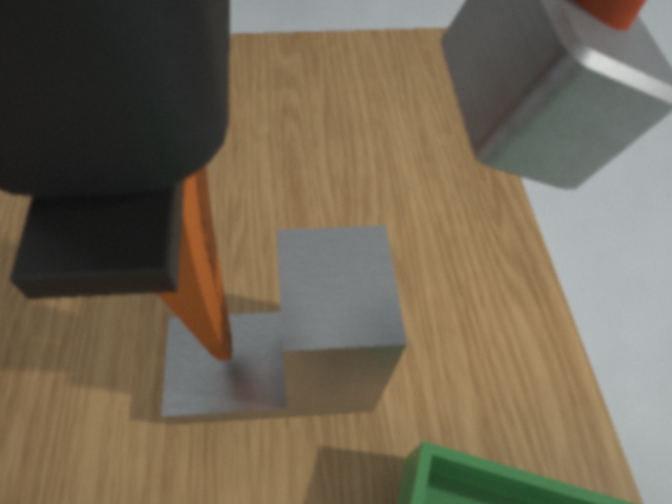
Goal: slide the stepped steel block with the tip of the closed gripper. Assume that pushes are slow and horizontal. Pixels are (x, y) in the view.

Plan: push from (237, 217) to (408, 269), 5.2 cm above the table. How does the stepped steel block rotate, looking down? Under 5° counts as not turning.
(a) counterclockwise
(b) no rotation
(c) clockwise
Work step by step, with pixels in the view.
In the view, it goes mostly right.
The center of mass is at (308, 339). Projected to the push's height, it's at (309, 314).
The push's line passes above the center of mass.
Pushing right, above the center of mass, turns it clockwise.
Answer: c
